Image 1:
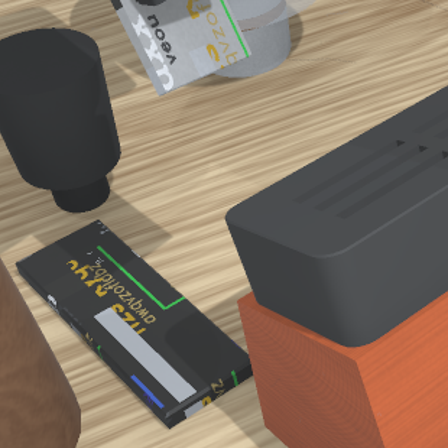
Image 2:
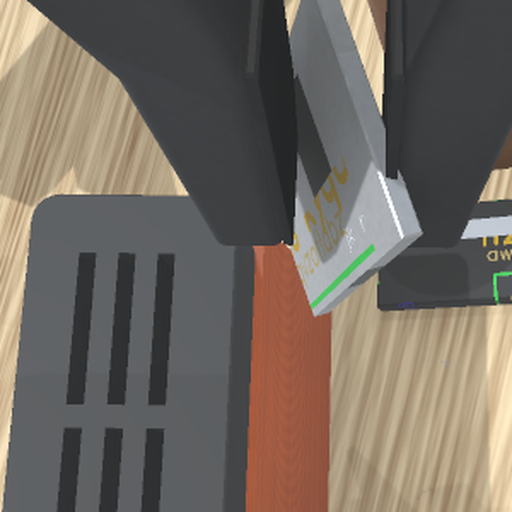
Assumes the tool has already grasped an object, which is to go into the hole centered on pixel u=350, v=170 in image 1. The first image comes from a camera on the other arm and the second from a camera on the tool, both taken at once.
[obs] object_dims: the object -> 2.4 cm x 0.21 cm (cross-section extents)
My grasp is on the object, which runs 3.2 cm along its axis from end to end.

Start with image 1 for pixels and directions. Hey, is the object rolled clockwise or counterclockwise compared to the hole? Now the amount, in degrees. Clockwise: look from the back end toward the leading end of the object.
Counterclockwise, 21°

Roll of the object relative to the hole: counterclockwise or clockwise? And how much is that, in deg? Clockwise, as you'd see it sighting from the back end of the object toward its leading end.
Counterclockwise, 21°

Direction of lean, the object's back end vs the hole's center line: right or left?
Left

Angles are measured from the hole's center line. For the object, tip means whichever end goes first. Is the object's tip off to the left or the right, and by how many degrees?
The right, 7°

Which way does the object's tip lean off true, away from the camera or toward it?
Toward

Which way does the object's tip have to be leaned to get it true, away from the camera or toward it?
Away

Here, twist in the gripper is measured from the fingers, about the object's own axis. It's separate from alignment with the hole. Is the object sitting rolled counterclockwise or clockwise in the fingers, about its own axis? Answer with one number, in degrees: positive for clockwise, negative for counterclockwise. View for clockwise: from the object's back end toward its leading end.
-21

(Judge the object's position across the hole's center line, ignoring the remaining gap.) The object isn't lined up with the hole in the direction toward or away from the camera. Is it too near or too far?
Too far
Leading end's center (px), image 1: [208, 75]
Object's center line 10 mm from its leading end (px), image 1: [181, 20]
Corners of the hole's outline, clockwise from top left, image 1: [291, 200], [396, 139], [405, 142], [300, 203]
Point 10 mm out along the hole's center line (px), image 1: [334, 118]
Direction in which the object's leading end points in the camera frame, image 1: [0.40, 0.86, 0.31]
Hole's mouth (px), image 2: [161, 327]
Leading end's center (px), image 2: [291, 229]
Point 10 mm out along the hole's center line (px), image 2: [140, 311]
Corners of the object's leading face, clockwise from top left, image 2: [253, 145], [268, 142], [328, 312], [313, 317]
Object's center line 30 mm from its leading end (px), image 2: [359, 115]
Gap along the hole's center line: 19.0 mm
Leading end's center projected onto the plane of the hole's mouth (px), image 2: [304, 274]
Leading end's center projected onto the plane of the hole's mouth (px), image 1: [242, 171]

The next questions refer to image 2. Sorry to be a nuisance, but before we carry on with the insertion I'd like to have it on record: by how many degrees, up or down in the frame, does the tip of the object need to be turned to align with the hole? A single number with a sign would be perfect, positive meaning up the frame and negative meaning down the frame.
-2°

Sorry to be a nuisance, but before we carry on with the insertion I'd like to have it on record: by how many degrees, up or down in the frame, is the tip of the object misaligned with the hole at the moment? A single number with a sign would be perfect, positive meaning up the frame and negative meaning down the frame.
+2°
